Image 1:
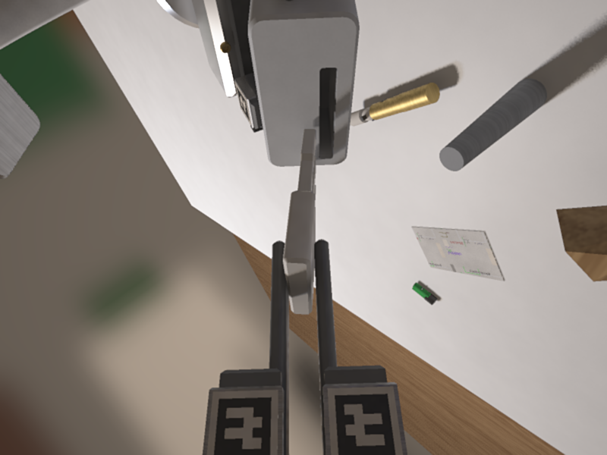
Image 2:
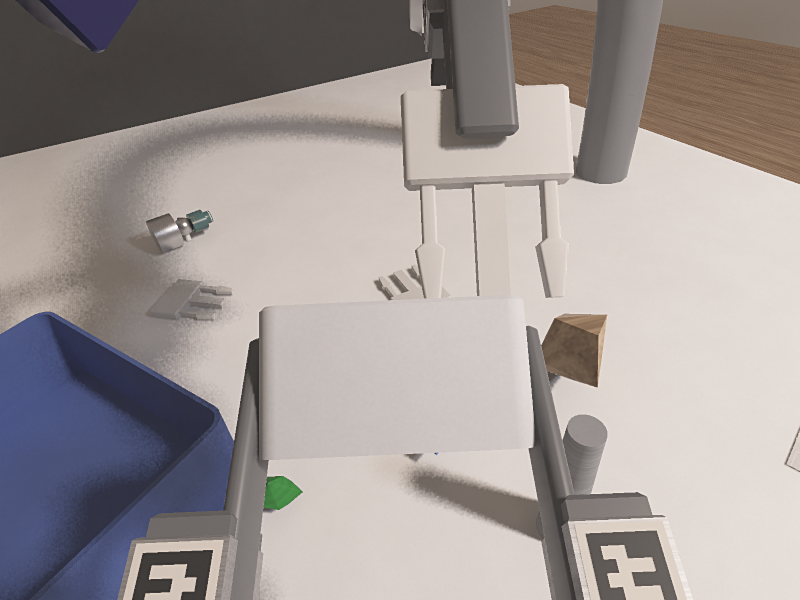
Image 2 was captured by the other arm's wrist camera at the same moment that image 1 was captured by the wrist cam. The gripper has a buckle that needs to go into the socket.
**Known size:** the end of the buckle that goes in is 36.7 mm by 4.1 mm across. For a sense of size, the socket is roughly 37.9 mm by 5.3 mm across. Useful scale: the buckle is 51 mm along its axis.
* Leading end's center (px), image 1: [310, 162]
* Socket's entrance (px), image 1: [327, 119]
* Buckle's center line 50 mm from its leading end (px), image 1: [299, 288]
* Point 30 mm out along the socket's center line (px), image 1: [333, 191]
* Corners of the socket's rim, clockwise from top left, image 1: [319, 67], [337, 67], [333, 158], [318, 159]
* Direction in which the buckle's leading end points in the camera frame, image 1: [0.08, -0.85, 0.53]
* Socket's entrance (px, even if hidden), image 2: [414, 312]
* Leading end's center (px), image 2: [493, 299]
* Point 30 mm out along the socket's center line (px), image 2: [408, 198]
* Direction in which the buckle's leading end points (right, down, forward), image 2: [0.04, 1.00, -0.06]
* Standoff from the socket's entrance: 0.0014 m
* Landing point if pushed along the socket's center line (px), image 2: [494, 305]
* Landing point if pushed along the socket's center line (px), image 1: [310, 159]

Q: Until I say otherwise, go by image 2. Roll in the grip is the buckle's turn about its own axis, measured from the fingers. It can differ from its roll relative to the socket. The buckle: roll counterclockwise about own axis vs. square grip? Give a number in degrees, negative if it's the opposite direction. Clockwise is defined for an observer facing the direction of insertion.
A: 0

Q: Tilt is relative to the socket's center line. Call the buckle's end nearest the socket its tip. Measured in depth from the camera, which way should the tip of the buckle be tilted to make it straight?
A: Toward the camera

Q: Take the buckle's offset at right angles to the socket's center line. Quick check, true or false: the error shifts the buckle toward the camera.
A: True

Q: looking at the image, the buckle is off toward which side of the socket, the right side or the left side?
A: the right side

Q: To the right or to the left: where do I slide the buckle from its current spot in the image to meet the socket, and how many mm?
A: To the left, 19.5 mm

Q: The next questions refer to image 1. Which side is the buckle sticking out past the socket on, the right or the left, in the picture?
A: left
